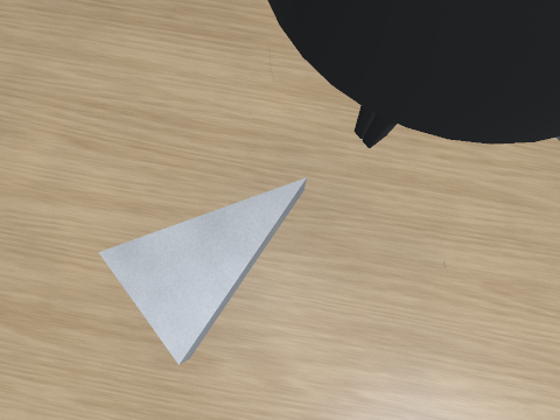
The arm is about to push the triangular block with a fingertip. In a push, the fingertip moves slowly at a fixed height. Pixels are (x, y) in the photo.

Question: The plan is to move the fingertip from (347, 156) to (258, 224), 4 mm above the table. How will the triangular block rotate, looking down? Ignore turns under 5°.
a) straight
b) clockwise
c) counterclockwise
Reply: a
